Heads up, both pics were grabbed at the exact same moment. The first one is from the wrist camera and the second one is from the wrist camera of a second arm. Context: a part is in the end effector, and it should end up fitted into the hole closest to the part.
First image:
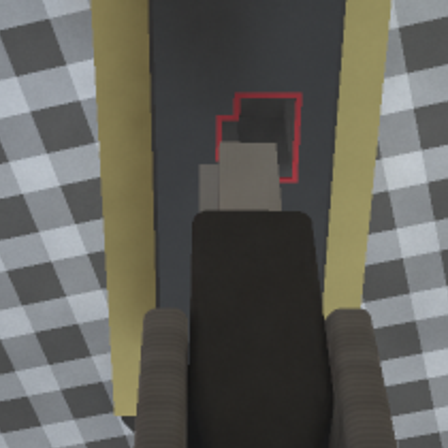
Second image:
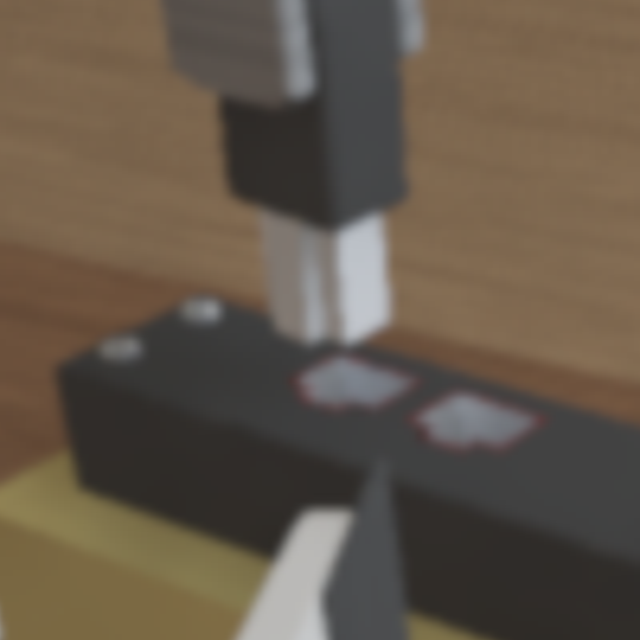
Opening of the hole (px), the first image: (266, 138)
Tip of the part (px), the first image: (245, 180)
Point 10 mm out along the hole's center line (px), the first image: (270, 183)
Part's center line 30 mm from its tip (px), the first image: (254, 377)
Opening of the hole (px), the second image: (356, 381)
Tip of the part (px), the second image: (329, 319)
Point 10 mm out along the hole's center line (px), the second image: (346, 303)
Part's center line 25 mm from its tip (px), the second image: (311, 113)
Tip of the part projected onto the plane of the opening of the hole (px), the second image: (338, 392)
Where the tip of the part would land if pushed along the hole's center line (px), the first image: (243, 138)

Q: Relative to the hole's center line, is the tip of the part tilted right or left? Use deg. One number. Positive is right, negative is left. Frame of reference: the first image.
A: +1

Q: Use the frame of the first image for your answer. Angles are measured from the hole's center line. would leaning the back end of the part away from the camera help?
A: no

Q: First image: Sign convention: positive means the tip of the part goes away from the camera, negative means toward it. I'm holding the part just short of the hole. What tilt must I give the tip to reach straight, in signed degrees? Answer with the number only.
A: 4

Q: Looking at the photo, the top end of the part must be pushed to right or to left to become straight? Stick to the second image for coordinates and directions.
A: left

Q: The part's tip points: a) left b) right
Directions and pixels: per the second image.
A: a
